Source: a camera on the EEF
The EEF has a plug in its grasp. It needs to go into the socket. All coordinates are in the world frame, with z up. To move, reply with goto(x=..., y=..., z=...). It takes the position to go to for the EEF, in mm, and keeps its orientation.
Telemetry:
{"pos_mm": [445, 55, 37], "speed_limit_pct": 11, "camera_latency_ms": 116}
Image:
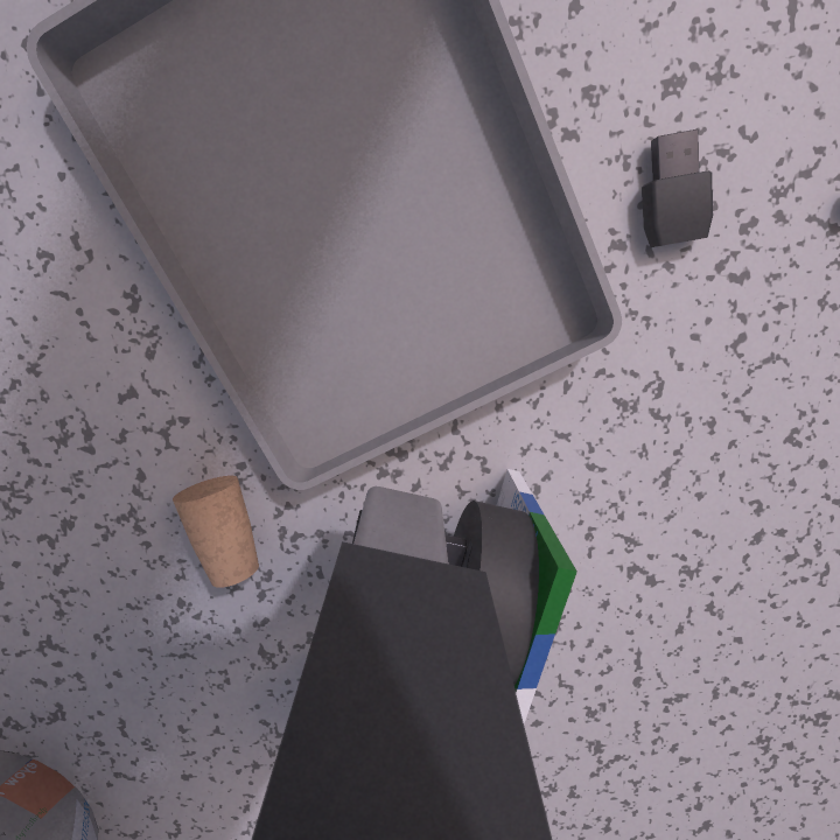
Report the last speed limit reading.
11%
